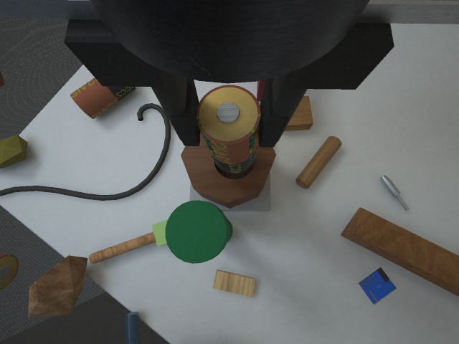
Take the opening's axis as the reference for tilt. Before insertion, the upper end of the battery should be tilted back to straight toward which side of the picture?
Right

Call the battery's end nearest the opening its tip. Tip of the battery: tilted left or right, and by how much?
Right by 2.1°
